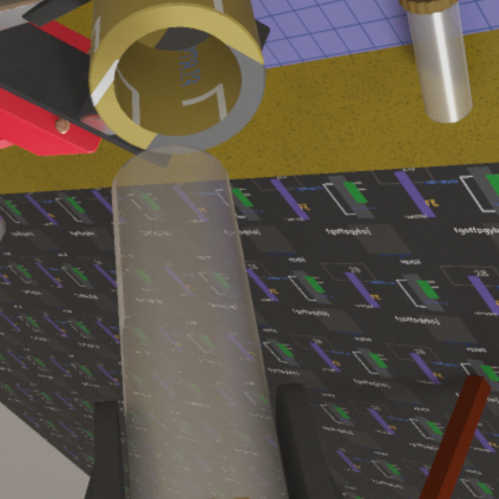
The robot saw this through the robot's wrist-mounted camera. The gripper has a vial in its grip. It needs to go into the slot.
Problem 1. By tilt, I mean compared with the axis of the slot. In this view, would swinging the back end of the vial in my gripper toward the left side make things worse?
No

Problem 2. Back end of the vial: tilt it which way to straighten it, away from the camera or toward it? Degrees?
Toward the camera, 6°

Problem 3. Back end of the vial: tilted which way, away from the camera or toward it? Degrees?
Away from the camera, 6°

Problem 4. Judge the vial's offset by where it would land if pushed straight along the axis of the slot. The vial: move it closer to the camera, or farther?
Closer

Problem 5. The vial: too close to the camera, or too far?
Too far

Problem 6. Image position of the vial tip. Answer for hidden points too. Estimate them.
[170, 185]

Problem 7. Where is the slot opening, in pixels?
[177, 83]

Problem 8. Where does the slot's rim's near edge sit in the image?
[174, 26]

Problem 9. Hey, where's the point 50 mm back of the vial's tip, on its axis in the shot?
[200, 432]

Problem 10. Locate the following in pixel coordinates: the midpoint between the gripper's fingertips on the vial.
[197, 405]

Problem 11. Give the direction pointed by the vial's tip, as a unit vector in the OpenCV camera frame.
[-0.10, -0.67, 0.74]

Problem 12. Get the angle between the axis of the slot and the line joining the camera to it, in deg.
32 degrees

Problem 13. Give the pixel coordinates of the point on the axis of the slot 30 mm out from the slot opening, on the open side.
[185, 183]

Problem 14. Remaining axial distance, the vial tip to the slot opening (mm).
16.5 mm

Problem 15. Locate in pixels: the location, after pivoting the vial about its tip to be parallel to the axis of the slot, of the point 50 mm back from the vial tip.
[182, 411]

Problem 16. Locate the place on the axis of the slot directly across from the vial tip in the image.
[181, 134]
